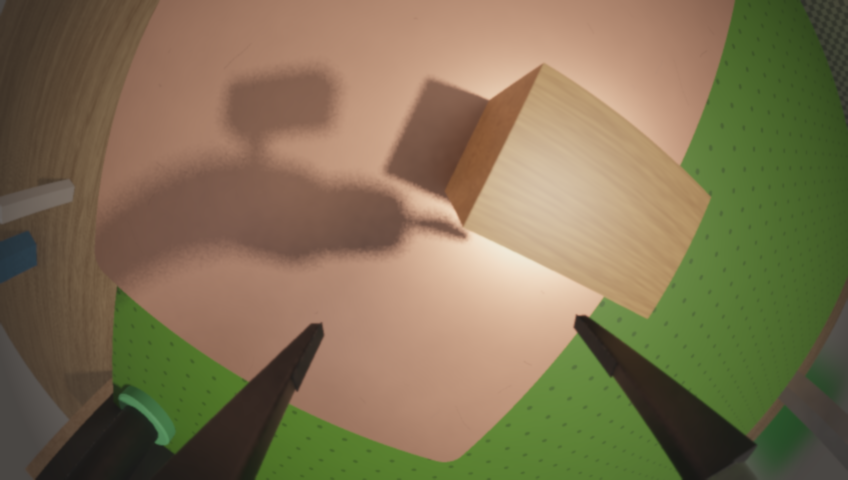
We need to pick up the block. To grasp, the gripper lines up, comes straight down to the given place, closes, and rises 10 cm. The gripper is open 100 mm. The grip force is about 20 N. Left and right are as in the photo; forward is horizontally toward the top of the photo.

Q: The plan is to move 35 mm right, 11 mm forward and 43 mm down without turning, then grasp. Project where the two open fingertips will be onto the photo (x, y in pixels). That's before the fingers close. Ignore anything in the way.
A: (414, 264) and (600, 258)

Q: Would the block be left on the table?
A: Yes.
